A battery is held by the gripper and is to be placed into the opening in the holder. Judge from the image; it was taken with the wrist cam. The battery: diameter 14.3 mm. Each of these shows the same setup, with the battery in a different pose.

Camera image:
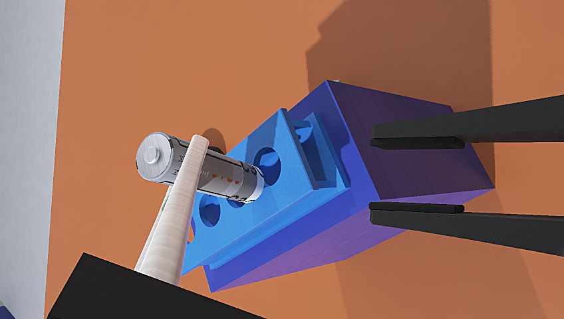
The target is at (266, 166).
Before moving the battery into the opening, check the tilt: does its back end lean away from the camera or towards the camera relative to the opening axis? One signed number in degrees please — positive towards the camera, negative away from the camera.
15

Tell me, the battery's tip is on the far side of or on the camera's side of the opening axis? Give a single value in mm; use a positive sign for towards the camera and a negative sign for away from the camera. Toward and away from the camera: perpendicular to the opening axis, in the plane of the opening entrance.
-5.8

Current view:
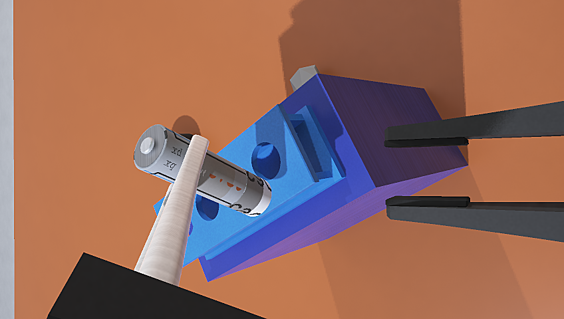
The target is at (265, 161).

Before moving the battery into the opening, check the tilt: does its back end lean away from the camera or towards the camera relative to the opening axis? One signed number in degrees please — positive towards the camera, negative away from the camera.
4

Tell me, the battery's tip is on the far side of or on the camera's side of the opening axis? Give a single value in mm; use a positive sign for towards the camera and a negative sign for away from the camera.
2.0

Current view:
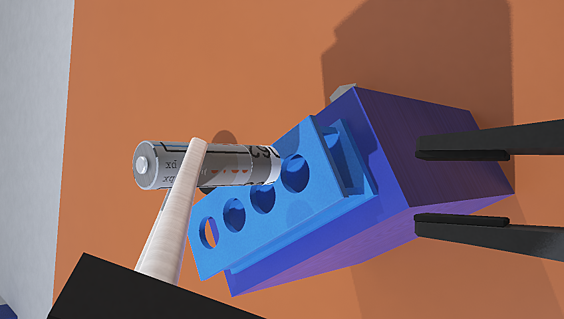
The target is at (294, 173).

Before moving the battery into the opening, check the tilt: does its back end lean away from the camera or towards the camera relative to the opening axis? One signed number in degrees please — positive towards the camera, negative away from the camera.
0

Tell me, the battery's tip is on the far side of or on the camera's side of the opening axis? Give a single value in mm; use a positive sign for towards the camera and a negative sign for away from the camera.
-4.2

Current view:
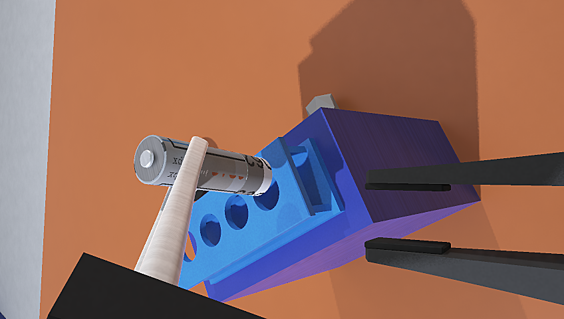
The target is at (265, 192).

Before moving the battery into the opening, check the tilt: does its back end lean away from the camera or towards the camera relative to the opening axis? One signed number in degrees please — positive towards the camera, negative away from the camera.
7

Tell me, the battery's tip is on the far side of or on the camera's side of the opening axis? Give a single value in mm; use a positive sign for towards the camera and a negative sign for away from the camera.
5.7

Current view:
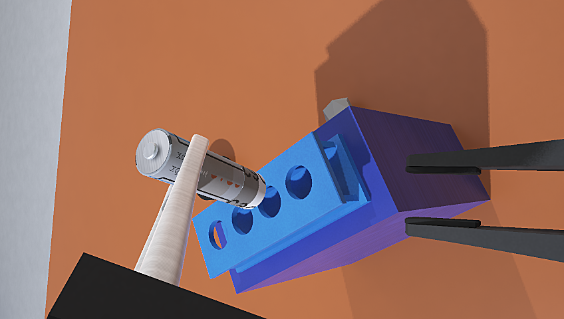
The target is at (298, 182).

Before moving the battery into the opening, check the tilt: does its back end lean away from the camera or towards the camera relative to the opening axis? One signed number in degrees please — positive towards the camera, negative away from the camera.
11

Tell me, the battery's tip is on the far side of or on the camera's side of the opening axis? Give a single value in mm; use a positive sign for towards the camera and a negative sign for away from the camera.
2.6

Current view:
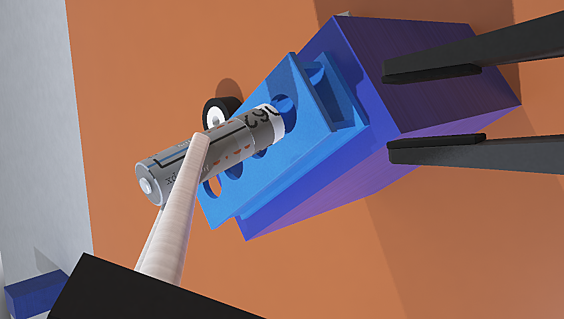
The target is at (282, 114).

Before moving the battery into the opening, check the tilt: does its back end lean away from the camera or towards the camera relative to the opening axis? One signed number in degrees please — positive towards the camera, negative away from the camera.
-5

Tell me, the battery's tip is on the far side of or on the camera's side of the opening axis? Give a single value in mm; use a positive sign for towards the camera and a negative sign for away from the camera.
2.4

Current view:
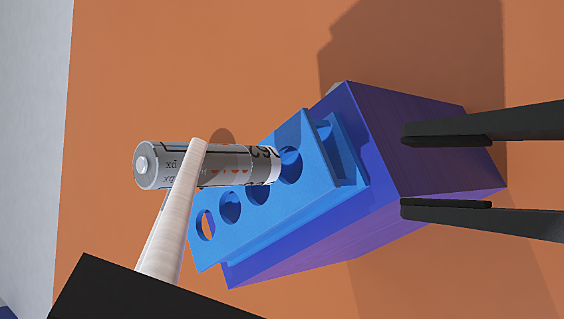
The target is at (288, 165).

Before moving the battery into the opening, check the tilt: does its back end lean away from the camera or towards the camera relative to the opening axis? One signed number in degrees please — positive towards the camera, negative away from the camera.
0

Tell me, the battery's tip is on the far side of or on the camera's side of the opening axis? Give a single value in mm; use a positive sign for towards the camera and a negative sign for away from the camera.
0.0

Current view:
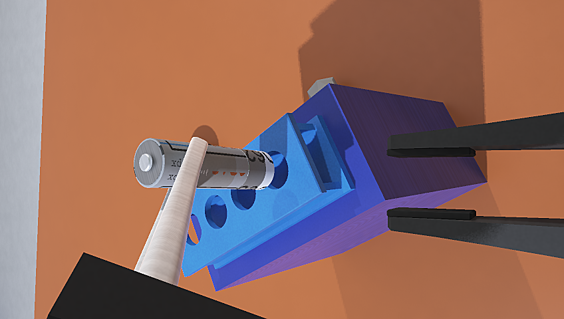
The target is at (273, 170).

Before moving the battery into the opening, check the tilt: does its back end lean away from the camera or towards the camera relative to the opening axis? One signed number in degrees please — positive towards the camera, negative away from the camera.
5

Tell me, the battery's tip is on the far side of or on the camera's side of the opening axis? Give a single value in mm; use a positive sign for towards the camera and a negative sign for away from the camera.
0.1
